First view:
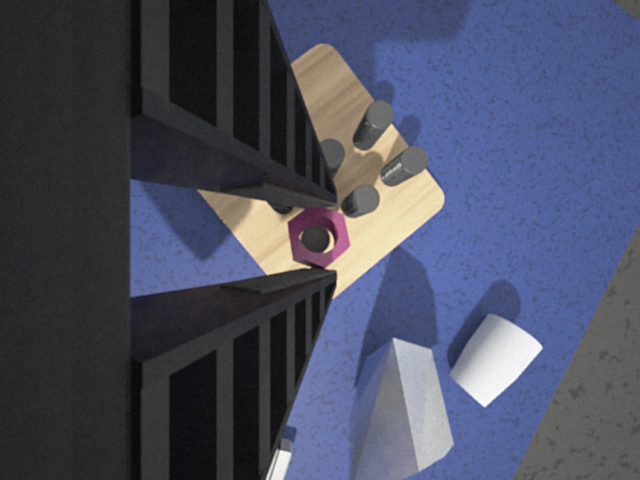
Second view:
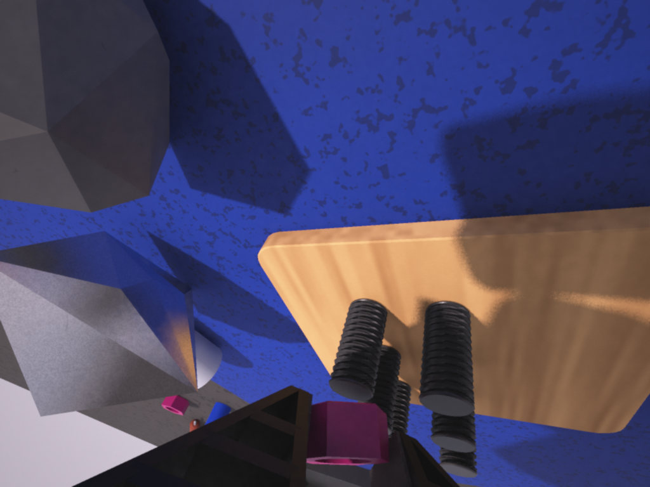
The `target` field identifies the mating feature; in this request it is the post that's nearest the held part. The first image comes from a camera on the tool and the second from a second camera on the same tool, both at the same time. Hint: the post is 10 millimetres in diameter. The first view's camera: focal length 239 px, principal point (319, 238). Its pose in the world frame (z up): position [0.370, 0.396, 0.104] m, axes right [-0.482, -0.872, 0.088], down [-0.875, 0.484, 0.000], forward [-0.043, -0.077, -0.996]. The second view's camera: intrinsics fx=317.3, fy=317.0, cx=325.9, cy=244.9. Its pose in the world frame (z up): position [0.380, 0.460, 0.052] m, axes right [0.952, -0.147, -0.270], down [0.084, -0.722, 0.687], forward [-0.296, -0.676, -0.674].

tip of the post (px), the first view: (315, 239)
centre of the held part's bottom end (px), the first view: (316, 242)
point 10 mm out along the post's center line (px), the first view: (318, 239)
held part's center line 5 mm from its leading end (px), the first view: (317, 237)
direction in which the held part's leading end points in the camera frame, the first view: [-0.10, 0.28, 0.96]
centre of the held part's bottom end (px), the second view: (342, 410)
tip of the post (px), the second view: (350, 391)
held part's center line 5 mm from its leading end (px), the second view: (342, 439)
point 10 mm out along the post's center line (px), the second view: (338, 443)
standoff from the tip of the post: 4.3 mm
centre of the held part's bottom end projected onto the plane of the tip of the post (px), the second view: (347, 389)
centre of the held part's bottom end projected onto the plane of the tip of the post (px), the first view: (315, 241)
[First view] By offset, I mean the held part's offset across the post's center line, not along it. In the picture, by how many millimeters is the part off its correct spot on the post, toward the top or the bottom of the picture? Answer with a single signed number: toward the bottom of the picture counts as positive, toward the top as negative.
+0.8 mm
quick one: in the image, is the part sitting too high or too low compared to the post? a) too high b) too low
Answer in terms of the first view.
b
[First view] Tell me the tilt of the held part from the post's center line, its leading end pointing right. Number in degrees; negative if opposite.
-1
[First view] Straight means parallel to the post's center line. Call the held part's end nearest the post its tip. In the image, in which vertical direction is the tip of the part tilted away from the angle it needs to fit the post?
Down
